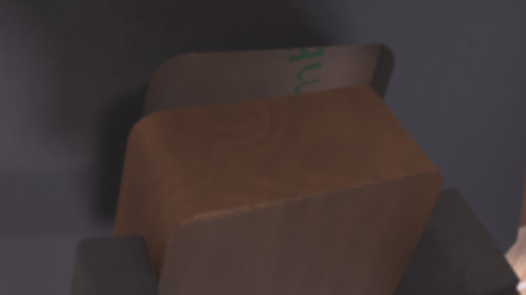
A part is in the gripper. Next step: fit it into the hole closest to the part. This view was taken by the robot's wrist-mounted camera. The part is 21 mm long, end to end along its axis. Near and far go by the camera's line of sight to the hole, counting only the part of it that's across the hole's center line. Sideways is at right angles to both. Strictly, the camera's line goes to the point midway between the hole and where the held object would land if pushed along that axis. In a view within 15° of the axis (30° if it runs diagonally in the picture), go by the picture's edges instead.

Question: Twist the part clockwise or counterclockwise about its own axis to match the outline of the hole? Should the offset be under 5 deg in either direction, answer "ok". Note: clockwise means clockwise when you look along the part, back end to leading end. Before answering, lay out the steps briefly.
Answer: Across its leading end, its midline runs from (115, 216) to (350, 179)
Matched to the hole, that would run from (116, 213) to (349, 182)
So it's rolled about 2° counterclockwise
Answer: ok
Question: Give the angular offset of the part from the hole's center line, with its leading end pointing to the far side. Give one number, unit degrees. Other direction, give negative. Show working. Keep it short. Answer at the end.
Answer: Leading end at (239, 199)
20 mm back along its center line: (284, 290)
If it were straight, that would be at (278, 291)
The difference has a component of 2.0 px to the far side
At about 3.68 px/mm, that's 2.0 / 3.68 = 0.5 mm
Its back end leans asin(0.5 / 20) = 1° that way, so its leading end points to the near side
Answer: -1
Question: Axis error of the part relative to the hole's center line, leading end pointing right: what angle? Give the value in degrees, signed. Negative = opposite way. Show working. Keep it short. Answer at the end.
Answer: Leading end at (239, 199)
20 mm back along its center line: (284, 290)
If it were straight, that would be at (278, 291)
The difference has a component of 6.3 px right
At about 7.05 px/mm, that's 6.3 / 7.05 = 0.9 mm
Its back end leans asin(0.9 / 20) = 3° that way, so its leading end points left
Answer: -3
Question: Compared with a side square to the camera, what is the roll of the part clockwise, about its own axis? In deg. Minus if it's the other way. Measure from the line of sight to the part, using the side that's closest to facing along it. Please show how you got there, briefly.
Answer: Across its leading end, its midline runs from (115, 216) to (350, 179)
Square to the camera, that would run from (124, 256) to (352, 136)
So it's rolled about 29° clockwise
Answer: 29
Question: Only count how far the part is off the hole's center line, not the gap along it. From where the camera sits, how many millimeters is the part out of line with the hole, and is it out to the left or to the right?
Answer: 5.5 mm, to the left
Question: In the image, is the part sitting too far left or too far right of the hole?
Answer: Left
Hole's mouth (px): (257, 156)
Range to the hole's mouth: 14.1 cm
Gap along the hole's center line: 7.6 mm
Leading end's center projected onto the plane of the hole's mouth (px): (226, 169)
